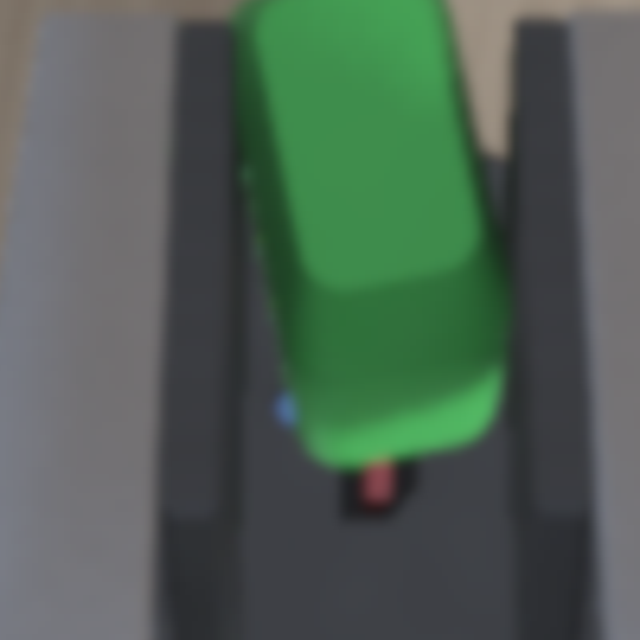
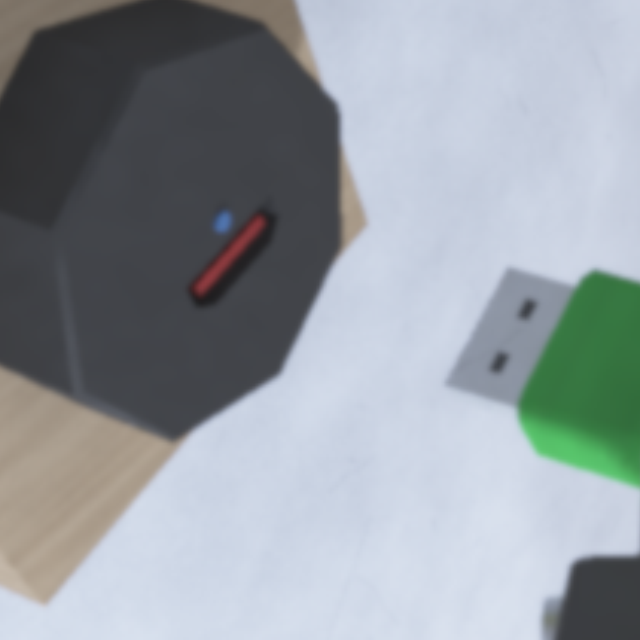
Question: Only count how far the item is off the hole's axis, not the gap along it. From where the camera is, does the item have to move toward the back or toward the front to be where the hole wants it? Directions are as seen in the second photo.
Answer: back

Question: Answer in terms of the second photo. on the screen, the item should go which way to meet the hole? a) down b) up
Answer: a

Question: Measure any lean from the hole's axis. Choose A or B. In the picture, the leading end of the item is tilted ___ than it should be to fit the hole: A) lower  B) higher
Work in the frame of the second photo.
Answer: A

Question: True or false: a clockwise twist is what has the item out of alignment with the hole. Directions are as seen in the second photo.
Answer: False

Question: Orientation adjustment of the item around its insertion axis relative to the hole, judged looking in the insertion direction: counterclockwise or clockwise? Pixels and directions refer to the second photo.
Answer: clockwise

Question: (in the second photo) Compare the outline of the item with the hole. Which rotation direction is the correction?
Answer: Clockwise
